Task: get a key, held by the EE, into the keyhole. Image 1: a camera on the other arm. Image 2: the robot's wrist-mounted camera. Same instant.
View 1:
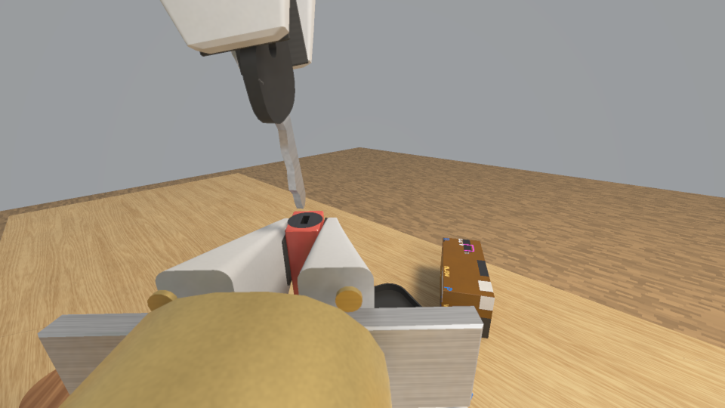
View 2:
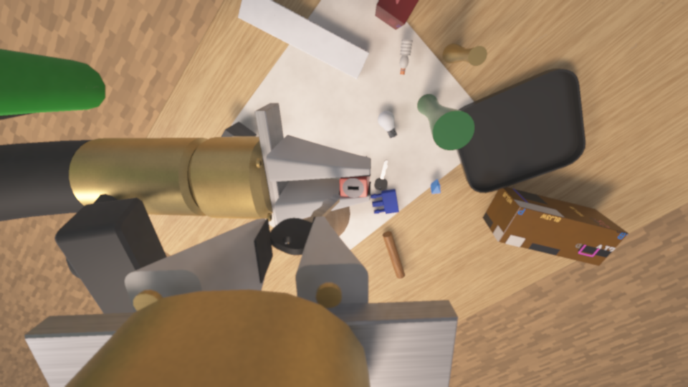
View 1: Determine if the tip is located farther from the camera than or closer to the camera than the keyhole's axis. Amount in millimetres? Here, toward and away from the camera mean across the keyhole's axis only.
closer, 7.6 mm
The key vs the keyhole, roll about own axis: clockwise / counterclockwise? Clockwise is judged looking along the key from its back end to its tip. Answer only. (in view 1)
clockwise
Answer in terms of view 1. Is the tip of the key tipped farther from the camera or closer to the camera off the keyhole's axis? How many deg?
farther, 16 degrees
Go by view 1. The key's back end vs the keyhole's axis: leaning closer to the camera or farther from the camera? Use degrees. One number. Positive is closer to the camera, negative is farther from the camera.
+16
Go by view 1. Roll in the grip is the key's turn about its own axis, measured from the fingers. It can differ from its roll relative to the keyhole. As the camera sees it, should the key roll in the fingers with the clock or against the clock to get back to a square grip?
against the clock
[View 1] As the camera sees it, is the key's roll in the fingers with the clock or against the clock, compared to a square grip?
with the clock
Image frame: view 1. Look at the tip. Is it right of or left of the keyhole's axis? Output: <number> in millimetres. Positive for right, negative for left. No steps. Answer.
-0.9
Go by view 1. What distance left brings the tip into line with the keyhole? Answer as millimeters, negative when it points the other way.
-0.9
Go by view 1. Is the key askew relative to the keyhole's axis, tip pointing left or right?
right
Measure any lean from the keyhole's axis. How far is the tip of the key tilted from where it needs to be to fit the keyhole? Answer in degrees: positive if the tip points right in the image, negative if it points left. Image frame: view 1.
+5°
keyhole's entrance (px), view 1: (305, 219)
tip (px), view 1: (300, 206)
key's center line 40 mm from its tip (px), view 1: (270, 71)
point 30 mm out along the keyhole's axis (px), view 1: (295, 132)
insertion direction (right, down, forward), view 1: [0.02, 0.91, 0.41]
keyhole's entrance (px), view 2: (353, 188)
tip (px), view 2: (337, 195)
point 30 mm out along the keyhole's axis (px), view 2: (345, 217)
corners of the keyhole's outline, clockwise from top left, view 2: (347, 185), (358, 186), (358, 190), (347, 189)
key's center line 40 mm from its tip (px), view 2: (294, 236)
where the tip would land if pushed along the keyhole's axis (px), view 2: (339, 188)
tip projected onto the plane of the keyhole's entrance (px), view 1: (303, 230)
